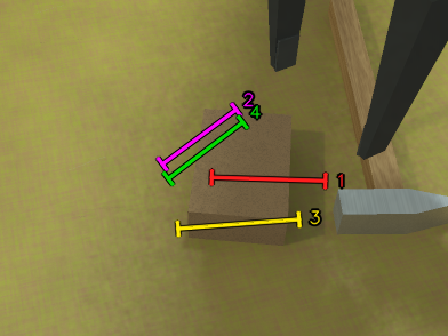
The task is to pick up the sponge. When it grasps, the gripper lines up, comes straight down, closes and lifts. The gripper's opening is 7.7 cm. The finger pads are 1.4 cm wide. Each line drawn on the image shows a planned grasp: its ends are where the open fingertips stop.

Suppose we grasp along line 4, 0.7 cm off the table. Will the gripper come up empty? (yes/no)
yes
